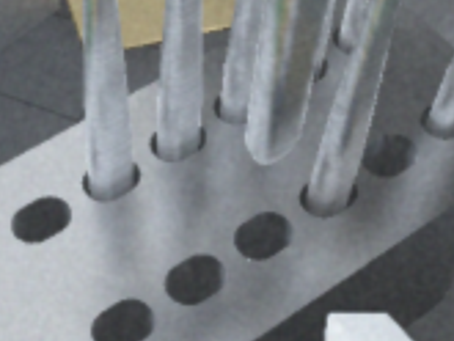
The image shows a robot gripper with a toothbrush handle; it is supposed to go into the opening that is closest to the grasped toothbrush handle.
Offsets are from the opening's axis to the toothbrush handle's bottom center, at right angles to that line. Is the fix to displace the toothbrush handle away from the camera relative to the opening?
Yes
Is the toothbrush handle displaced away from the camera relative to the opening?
No
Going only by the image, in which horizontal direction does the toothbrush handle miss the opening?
Leftward
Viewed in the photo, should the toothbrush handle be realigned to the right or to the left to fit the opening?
Right
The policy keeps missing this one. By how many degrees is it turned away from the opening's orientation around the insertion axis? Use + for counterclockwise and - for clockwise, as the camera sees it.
-7°
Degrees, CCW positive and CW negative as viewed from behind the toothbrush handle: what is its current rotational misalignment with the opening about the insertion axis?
-7°
